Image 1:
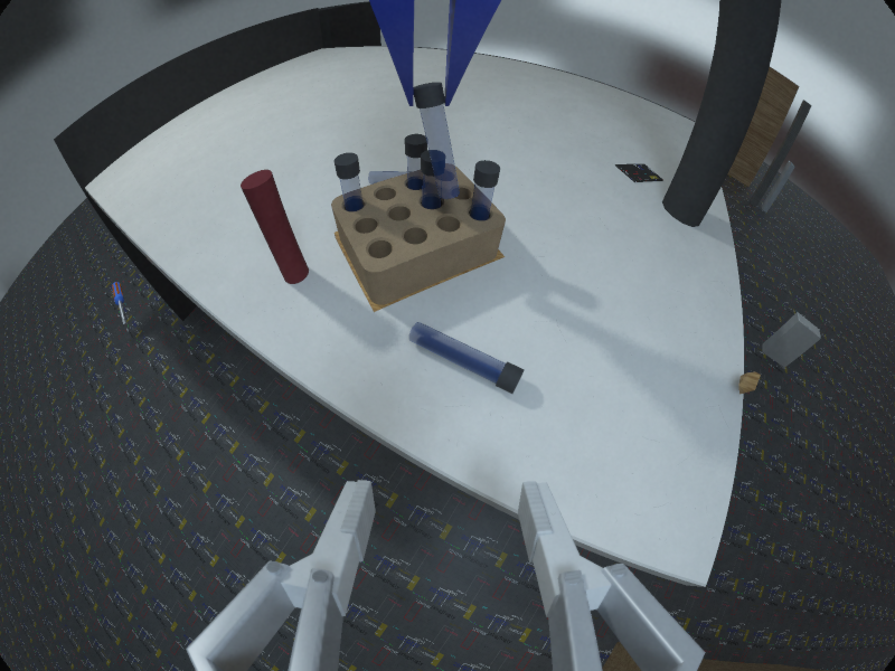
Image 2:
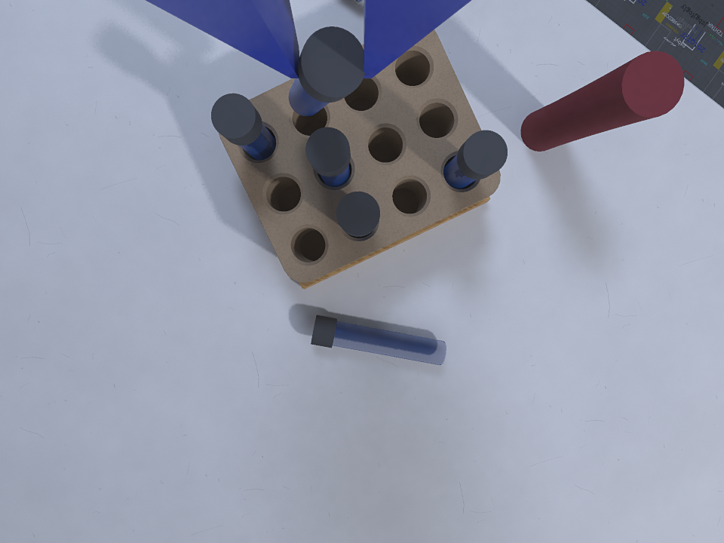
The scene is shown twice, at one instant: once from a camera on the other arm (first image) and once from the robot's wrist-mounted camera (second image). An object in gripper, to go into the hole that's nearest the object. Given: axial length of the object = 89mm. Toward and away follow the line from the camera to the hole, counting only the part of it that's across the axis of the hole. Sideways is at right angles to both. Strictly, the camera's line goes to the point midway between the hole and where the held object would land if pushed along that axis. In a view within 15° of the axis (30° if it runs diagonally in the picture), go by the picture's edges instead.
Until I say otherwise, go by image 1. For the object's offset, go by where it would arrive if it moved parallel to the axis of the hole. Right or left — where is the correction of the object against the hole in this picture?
Right
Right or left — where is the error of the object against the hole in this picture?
Left
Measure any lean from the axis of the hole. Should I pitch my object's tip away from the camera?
Yes.
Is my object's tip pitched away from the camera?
No.
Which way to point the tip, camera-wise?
Away from the camera.
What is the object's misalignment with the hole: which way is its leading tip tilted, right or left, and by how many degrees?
Right, 14 degrees
